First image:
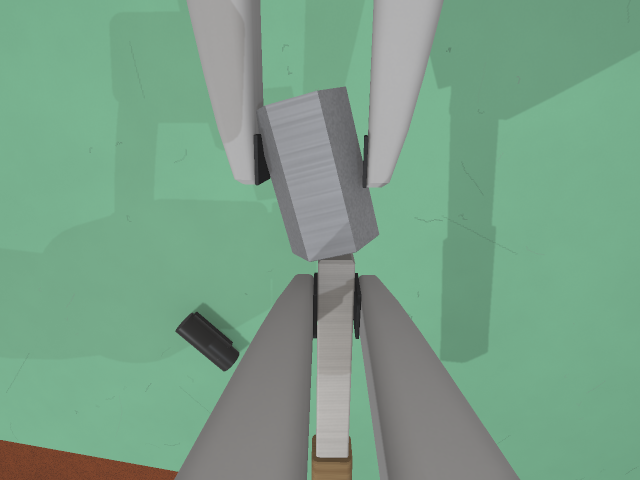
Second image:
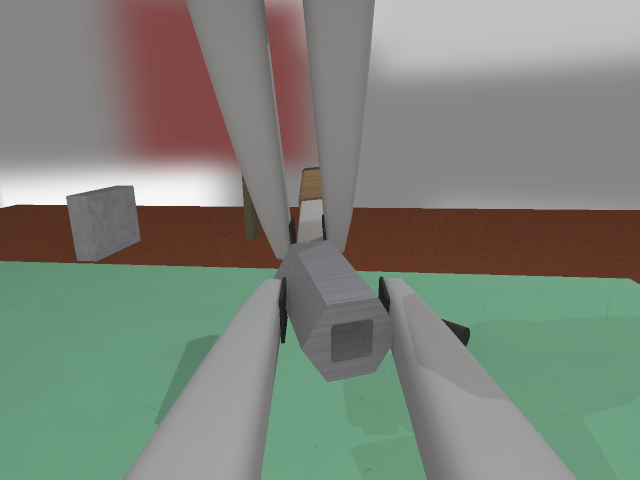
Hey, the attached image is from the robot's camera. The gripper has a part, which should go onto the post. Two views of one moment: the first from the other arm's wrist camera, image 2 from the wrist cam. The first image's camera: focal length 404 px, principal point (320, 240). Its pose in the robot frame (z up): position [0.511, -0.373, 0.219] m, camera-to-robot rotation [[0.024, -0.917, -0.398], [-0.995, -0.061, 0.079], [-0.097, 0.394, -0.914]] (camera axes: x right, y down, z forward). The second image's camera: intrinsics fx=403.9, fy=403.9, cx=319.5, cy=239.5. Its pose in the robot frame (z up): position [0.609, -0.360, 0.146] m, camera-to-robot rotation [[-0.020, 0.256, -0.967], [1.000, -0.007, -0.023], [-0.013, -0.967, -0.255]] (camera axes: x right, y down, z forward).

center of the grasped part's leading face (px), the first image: (335, 244)
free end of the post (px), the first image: (336, 255)
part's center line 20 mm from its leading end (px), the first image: (320, 188)
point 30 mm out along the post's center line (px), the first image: (338, 169)
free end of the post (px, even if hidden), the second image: (311, 271)
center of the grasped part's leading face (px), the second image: (311, 272)
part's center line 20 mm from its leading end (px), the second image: (325, 295)
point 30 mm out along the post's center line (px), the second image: (309, 310)
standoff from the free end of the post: 4.3 mm
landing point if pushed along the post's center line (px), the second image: (311, 267)
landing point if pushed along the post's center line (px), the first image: (335, 256)
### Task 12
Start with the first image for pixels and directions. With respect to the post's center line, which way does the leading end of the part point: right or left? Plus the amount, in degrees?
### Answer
right, 15°
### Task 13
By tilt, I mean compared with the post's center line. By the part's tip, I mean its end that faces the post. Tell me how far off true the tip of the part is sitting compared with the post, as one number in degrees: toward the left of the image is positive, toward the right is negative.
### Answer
-15°
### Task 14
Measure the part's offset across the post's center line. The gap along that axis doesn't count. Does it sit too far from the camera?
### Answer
No.
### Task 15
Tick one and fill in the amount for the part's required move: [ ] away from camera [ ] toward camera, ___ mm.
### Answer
Away from camera, 1.6 mm
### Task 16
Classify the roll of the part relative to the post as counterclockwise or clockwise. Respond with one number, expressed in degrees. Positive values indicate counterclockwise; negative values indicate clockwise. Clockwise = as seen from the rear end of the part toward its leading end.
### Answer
-5
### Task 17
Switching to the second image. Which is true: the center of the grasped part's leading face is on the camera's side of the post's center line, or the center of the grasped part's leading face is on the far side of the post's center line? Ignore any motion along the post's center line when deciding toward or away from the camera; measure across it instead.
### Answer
camera's side
